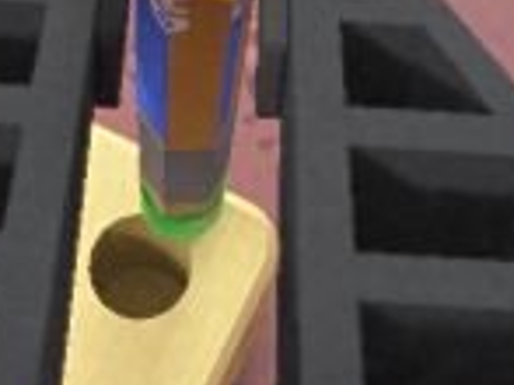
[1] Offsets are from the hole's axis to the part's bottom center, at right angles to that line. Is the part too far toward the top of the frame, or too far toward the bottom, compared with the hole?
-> Too far toward the top
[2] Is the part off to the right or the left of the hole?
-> It's off to the right.
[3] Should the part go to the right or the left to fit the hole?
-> It should go to the left.
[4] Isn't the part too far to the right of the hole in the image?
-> Yes
